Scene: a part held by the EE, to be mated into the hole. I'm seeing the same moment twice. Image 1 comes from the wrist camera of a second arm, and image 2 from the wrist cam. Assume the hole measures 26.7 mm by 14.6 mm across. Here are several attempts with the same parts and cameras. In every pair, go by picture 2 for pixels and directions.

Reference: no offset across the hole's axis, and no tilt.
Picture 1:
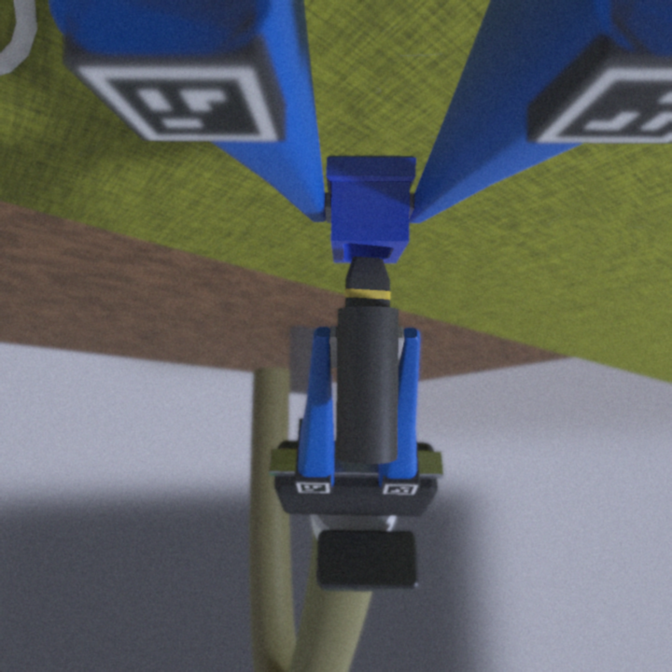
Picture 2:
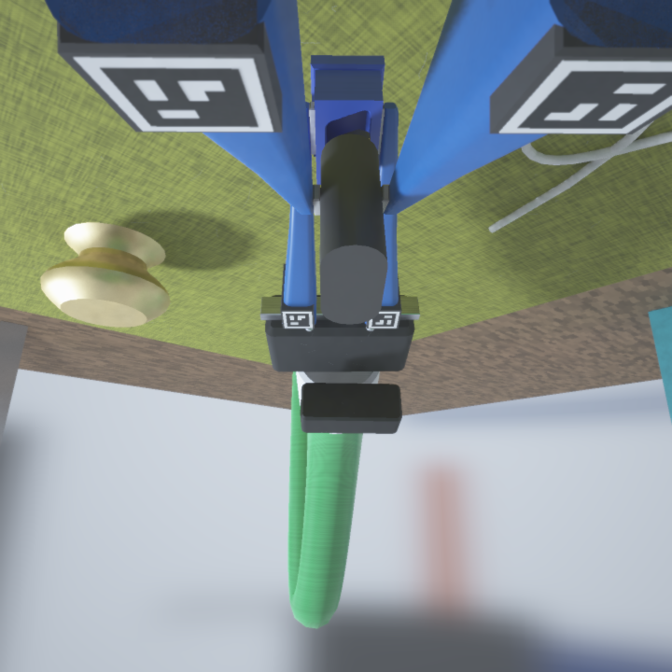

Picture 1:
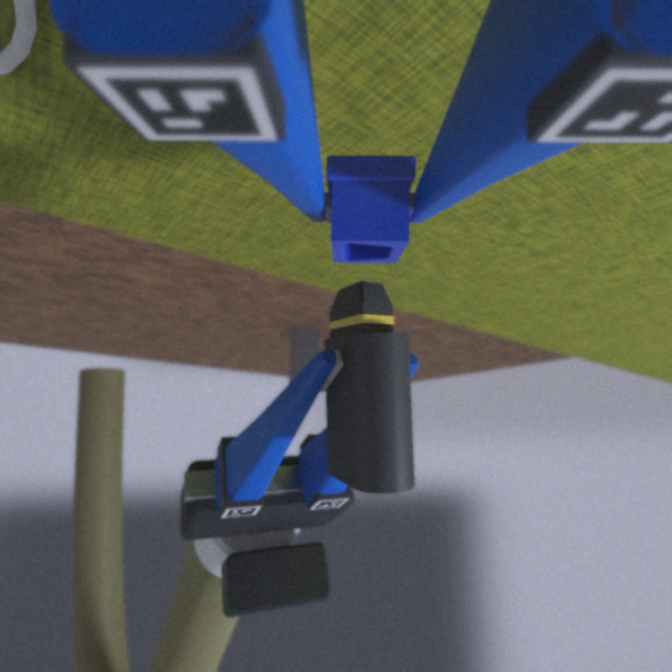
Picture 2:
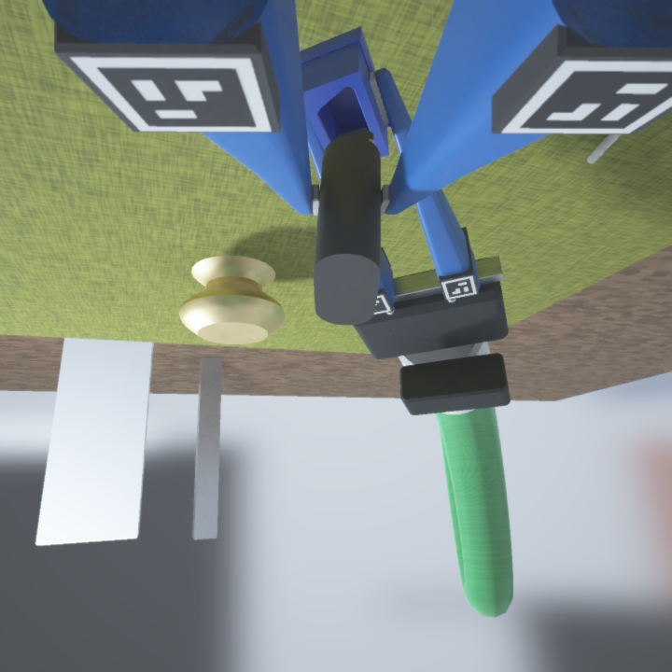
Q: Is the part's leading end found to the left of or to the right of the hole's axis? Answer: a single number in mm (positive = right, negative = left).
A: +2
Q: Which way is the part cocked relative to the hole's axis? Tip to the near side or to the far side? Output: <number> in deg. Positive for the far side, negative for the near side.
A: -2
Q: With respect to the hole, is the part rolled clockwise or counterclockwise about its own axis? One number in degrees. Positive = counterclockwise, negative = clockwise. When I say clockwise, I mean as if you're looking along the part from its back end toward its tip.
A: -22
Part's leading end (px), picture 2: (351, 149)
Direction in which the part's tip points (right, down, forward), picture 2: [0.04, -0.88, 0.47]

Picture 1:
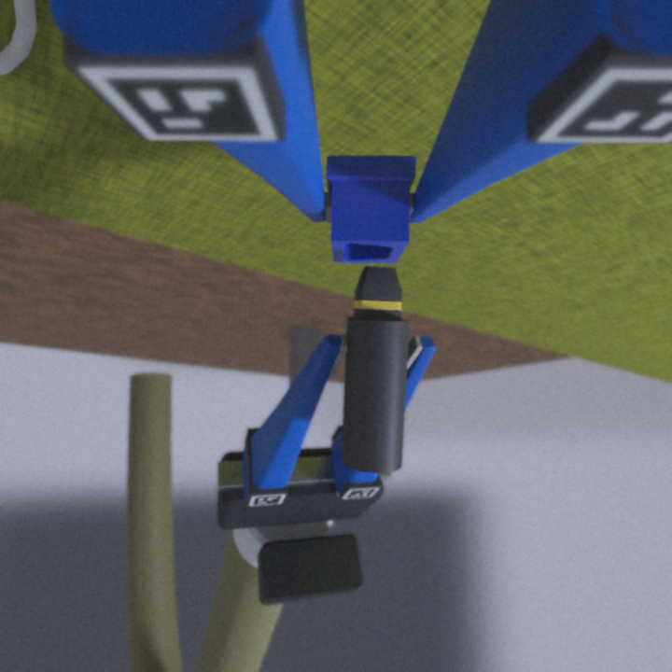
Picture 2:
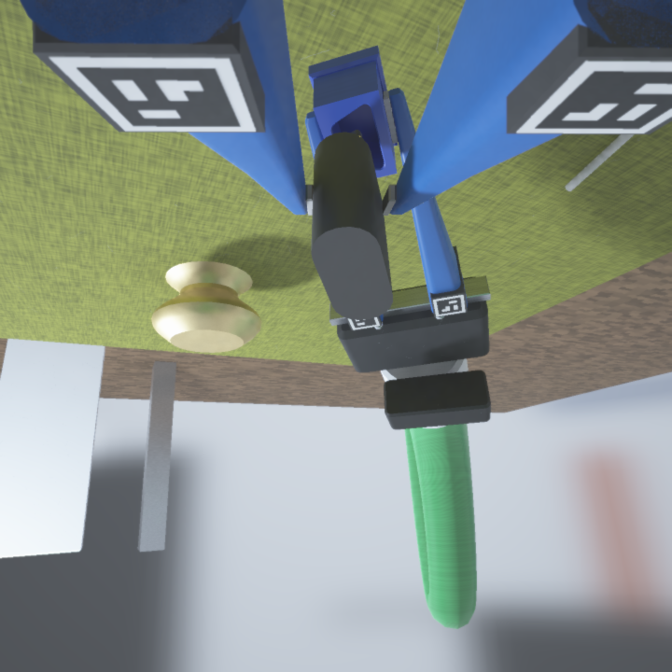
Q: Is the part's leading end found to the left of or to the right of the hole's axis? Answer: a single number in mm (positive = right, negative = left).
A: -3
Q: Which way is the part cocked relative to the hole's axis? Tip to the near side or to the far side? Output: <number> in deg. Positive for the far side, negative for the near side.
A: +6
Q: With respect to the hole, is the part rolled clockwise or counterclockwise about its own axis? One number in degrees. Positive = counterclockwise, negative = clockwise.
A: -1
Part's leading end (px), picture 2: (348, 156)
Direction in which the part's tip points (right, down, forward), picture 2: [-0.01, -0.80, 0.60]

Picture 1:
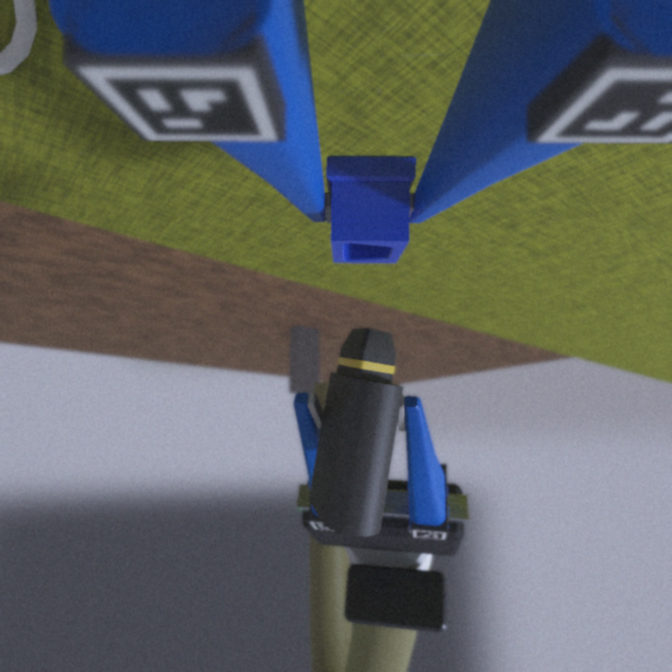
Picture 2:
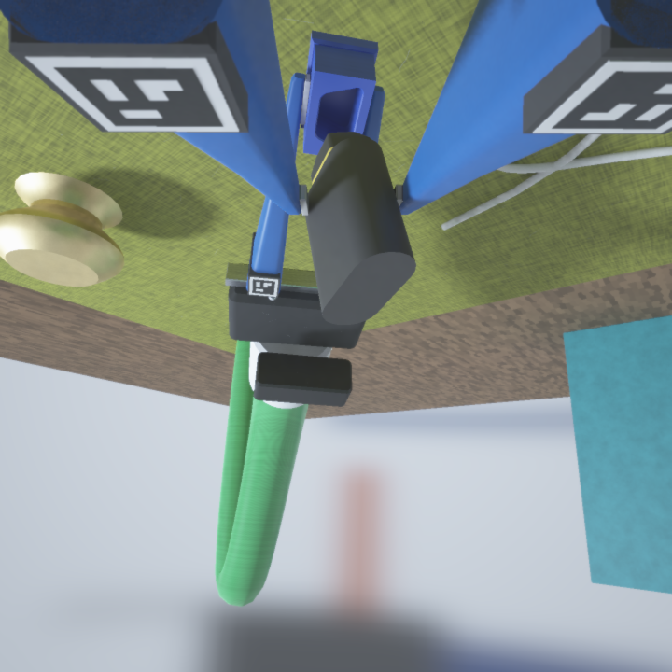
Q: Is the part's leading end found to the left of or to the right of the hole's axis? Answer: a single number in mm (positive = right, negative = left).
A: -1
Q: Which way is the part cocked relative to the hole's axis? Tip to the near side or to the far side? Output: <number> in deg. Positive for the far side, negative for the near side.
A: -3
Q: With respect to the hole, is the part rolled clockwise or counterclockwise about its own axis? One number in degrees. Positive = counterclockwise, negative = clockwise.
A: -15
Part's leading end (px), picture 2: (333, 149)
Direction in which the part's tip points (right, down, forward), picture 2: [-0.16, -0.87, 0.46]

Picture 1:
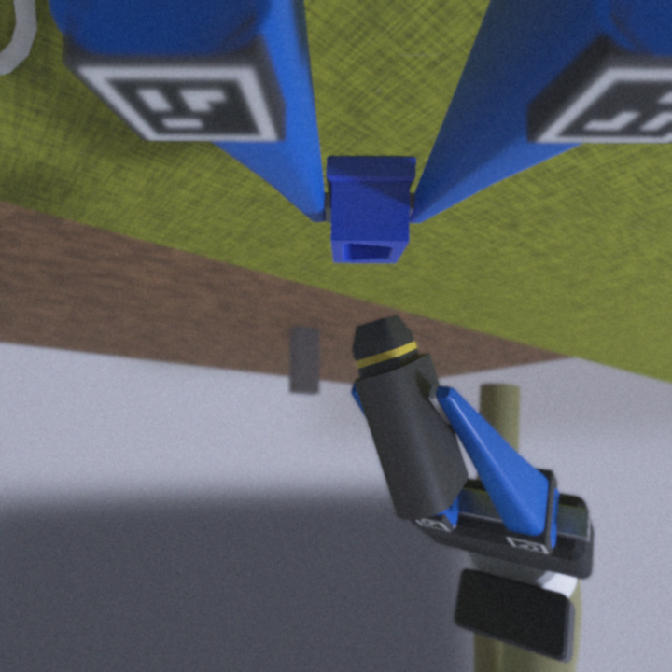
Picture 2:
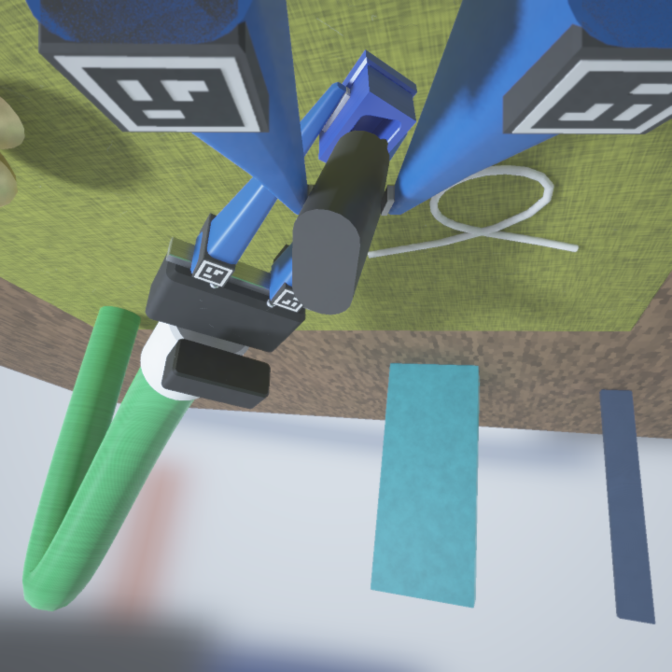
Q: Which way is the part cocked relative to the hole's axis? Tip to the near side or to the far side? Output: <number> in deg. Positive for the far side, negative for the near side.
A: +12
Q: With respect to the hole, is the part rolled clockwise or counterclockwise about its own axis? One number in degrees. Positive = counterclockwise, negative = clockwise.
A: +30
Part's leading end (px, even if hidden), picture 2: (367, 161)
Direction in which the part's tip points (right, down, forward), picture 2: [0.25, -0.73, 0.64]

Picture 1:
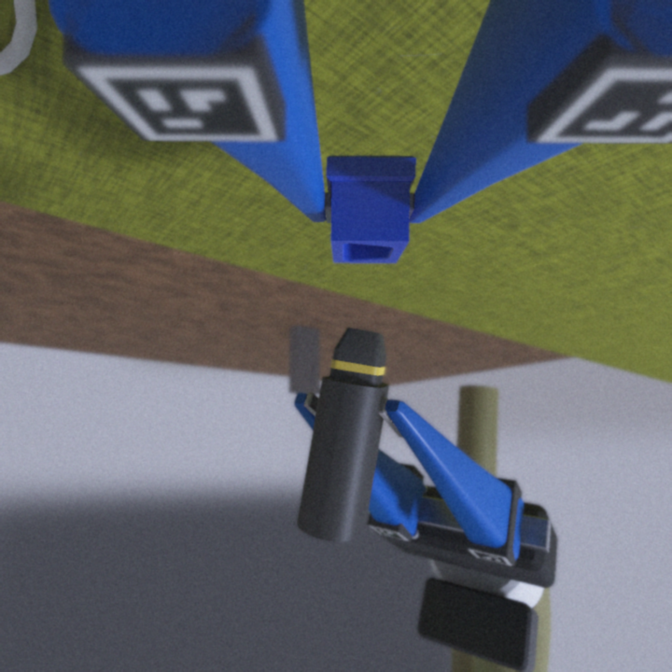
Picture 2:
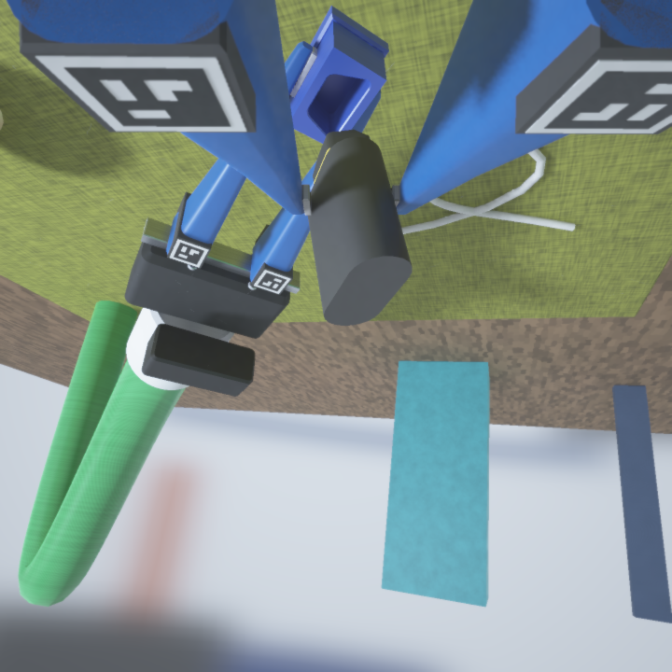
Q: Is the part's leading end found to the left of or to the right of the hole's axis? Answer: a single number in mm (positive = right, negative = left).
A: 0
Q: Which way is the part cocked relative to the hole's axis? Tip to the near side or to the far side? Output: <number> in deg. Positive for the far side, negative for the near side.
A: -5
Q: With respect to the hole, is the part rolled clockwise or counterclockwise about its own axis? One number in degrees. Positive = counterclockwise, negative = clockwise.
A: +12
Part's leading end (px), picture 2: (334, 148)
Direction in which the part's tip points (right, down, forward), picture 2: [-0.15, -0.89, 0.44]
